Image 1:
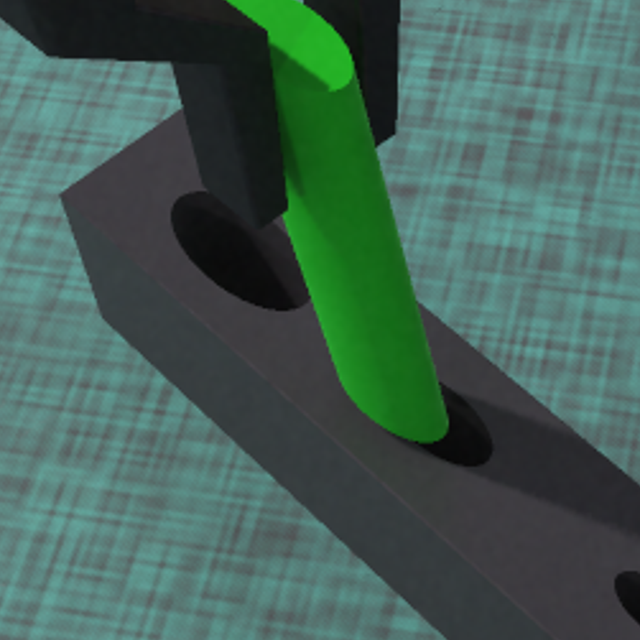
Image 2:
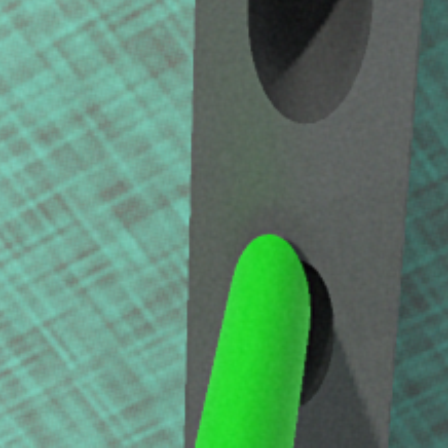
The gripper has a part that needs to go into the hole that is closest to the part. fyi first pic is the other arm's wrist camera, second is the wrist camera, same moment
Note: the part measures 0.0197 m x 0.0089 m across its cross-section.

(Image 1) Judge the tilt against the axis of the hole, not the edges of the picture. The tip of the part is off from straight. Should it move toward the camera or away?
toward
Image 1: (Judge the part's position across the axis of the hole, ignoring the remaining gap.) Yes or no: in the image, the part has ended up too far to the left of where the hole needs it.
Yes
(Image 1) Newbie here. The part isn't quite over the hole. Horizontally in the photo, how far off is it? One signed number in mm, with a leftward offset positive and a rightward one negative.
+5.4 mm
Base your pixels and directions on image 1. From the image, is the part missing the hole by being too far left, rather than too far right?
Yes
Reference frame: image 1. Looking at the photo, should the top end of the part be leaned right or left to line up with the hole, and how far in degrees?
Right, 4°
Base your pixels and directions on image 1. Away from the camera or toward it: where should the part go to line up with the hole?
Toward it
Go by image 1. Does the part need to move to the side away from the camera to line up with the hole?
No
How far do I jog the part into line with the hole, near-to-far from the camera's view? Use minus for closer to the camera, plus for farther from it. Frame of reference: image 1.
-2.6 mm
